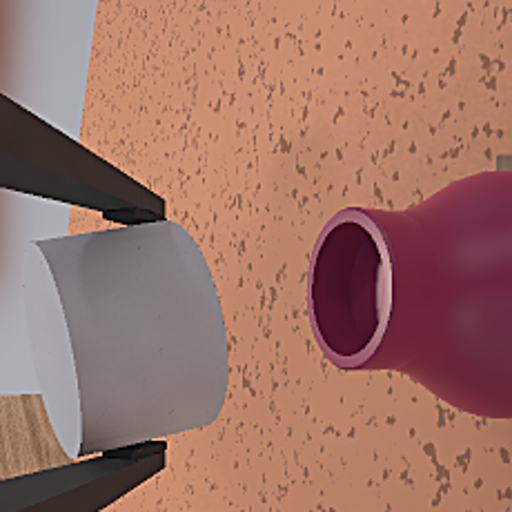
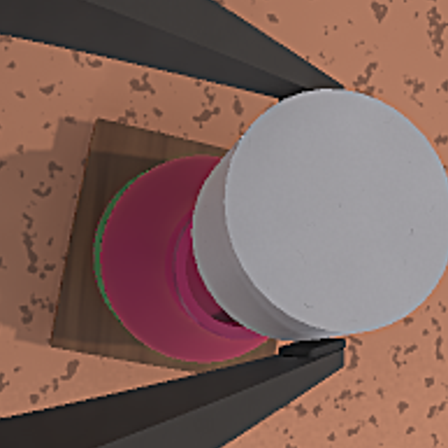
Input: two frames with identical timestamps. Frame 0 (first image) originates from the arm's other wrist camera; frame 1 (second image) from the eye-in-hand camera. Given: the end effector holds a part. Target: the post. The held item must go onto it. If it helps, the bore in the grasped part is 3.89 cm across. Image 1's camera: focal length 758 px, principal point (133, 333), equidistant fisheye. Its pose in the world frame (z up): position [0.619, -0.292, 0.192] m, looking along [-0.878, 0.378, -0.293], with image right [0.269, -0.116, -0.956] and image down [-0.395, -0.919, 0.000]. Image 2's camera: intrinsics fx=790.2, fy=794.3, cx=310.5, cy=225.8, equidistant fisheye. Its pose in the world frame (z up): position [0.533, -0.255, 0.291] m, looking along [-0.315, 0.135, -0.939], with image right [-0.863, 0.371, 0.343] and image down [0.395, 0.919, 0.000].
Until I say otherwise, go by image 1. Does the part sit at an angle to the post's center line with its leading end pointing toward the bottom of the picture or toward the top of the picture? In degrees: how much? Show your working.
Leading end at (182, 323)
20 mm back along its center line: (90, 342)
If it were straight, that would be at (88, 323)
The difference has a component of 18.9 px toward the bottom of the picture
At about 5.03 px/mm, that's 18.9 / 5.03 = 3.8 mm
Its back end leans asin(3.8 / 20) = 11° that way, so its leading end points toward the top of the picture
=> 11° up
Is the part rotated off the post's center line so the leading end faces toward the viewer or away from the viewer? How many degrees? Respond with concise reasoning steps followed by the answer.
If it were straight, the part would be seen about 69° from end-on
It's seen about 69° from end-on
Its back end leans 69 - 69 = 0°
=> 0°
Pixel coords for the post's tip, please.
(345, 288)
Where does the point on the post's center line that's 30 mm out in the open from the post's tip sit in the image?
(227, 285)
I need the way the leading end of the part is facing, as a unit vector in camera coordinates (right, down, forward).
[0.94, -0.19, 0.29]
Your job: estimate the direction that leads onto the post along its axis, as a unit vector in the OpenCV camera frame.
[0.96, 0.00, 0.29]
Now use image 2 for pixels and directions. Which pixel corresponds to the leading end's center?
(294, 236)
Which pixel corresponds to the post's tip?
(245, 266)
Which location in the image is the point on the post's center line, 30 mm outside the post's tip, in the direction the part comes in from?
(281, 273)
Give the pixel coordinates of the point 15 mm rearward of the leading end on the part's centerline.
(319, 222)
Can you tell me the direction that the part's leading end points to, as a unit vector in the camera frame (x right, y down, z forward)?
[-0.33, 0.19, 0.92]
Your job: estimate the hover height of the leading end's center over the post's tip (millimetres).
40.3
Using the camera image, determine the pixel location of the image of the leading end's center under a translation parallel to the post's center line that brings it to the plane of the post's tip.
(243, 234)
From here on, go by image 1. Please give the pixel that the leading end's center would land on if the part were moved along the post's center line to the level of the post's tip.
(346, 324)
